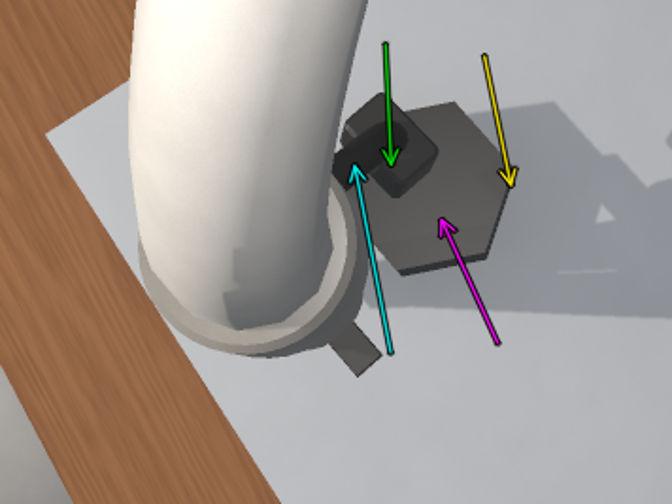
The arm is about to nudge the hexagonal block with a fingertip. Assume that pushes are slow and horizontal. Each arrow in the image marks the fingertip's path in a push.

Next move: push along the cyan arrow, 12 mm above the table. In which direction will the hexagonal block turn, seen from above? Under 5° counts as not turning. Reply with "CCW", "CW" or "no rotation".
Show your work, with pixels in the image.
The push goes from [390, 352] to [354, 166].
In the image, it goes mostly up.
The center of mass is at [427, 190].
The push's line passes left of the center of mass.
Pushing up, left of the center of mass, turns it clockwise.
Answer: CW
